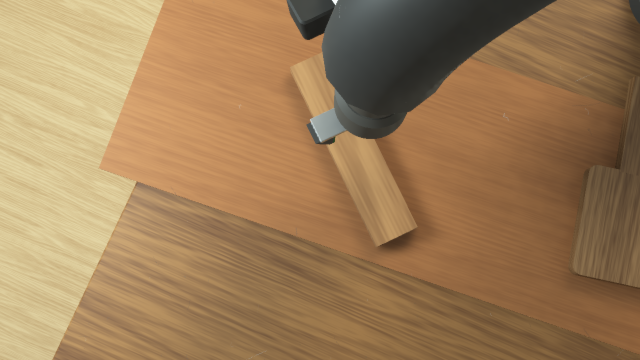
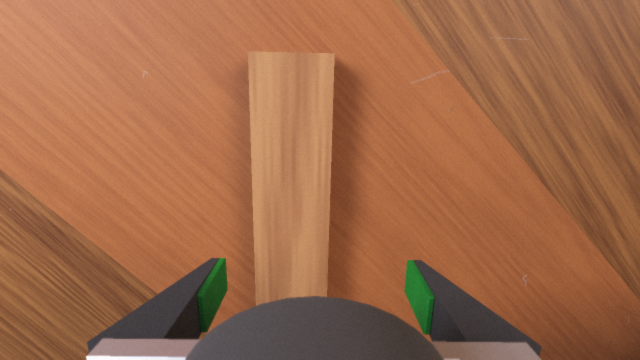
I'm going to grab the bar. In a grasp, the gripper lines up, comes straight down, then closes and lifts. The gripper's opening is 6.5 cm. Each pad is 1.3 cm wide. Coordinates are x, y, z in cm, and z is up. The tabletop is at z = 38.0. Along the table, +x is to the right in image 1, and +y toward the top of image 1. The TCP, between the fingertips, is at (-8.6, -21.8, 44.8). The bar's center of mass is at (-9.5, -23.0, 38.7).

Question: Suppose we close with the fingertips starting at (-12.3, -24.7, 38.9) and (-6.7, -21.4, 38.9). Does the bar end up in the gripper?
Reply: Yes.
